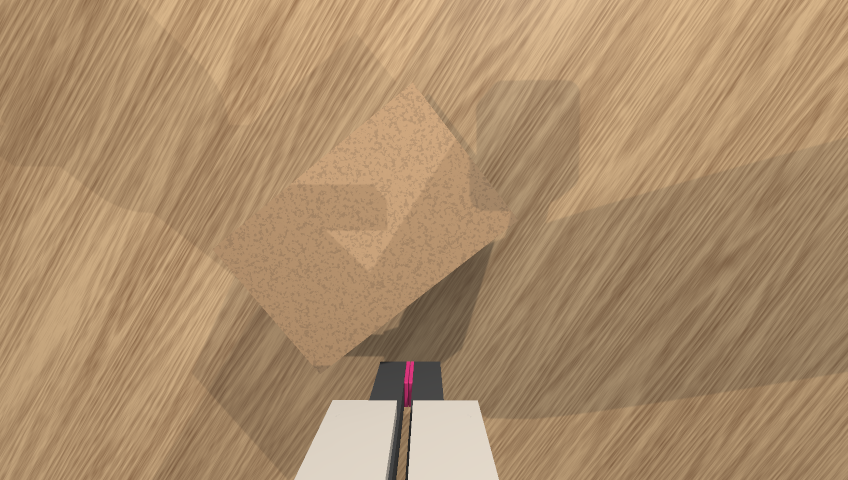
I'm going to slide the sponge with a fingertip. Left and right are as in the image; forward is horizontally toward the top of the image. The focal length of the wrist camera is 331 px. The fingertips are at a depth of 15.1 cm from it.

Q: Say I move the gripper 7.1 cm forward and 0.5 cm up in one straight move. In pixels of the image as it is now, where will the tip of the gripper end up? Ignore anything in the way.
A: (408, 217)

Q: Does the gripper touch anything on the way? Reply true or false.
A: true
